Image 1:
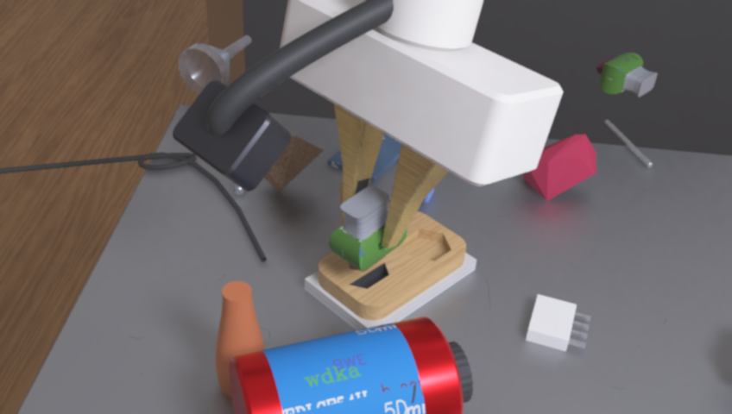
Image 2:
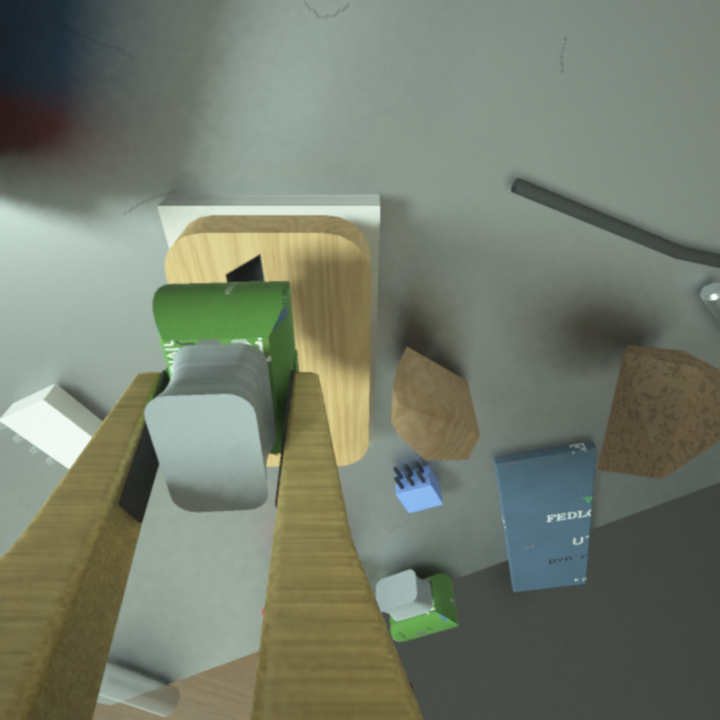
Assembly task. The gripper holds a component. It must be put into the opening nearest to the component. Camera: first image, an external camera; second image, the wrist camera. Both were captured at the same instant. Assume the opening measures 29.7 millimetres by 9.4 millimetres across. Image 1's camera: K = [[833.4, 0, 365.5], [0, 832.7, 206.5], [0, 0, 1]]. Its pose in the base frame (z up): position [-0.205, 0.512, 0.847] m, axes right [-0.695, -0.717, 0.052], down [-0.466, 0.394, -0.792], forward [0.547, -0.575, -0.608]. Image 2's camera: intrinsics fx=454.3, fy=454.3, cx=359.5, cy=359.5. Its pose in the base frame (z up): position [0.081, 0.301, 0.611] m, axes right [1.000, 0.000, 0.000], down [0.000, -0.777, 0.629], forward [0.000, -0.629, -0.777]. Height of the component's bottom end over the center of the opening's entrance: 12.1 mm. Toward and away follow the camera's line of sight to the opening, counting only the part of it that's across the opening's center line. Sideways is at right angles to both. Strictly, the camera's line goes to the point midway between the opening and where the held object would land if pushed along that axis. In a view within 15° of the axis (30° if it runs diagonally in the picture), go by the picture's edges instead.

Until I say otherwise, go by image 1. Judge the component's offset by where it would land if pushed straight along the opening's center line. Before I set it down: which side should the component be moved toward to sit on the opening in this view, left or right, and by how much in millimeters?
Right, 1.8 millimeters
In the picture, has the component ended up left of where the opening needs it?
Yes
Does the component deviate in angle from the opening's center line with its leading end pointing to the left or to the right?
right
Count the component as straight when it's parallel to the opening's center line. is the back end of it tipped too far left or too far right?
left
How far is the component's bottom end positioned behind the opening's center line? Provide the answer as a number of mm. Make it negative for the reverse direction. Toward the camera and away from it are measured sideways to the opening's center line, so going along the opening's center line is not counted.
1.6
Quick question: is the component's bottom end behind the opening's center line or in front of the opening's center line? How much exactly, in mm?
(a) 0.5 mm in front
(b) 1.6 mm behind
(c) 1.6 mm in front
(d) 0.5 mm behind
b
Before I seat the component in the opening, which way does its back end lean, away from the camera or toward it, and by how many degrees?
Toward the camera, by 3 degrees.
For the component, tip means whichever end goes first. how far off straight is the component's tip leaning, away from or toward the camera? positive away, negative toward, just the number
+3°
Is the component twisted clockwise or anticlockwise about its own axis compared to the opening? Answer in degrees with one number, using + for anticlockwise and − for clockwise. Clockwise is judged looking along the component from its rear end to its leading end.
0
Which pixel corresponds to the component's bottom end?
(370, 260)
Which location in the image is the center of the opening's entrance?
(372, 277)
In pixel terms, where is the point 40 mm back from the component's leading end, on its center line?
(365, 210)
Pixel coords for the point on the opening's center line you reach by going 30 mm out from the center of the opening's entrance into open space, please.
(375, 239)
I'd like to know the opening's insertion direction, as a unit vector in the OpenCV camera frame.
[-0.05, 0.79, 0.61]
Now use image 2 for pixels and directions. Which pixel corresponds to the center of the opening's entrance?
(250, 305)
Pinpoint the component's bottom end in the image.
(250, 330)
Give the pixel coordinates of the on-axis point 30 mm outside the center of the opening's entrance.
(225, 375)
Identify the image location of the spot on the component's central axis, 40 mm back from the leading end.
(218, 433)
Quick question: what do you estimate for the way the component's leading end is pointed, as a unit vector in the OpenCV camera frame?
[-0.06, -0.53, 0.85]
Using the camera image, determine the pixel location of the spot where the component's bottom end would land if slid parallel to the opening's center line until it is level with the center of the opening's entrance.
(258, 305)
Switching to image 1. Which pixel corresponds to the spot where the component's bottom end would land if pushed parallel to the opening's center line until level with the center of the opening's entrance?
(369, 275)
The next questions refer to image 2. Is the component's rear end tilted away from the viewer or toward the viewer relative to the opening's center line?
toward
